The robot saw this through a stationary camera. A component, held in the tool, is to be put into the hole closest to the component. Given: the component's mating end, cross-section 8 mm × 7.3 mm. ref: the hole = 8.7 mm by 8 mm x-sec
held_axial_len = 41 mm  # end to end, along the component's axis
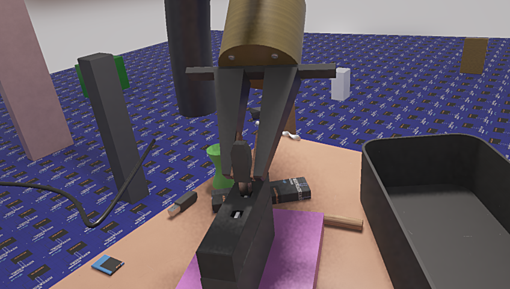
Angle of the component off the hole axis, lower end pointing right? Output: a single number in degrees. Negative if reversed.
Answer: 0.0

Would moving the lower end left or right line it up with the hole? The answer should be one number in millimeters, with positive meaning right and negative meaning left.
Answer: 0.3

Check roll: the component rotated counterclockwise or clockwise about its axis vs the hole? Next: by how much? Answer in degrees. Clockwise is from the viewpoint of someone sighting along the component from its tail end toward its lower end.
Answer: Hard to tell from this view: somewhere between 10.0° clockwise and 29.0° counterclockwise. I'd look again from closer, or from another side.
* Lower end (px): (245, 192)
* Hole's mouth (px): (246, 194)
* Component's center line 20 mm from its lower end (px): (243, 169)
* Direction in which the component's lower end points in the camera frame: [0.10, 0.89, 0.44]
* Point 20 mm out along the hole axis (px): (243, 170)
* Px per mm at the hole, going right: 1.3
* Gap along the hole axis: 1.2 mm
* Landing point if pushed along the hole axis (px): (246, 194)
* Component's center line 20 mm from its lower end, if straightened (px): (243, 169)
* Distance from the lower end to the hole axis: 0.3 mm
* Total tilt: 0.1°
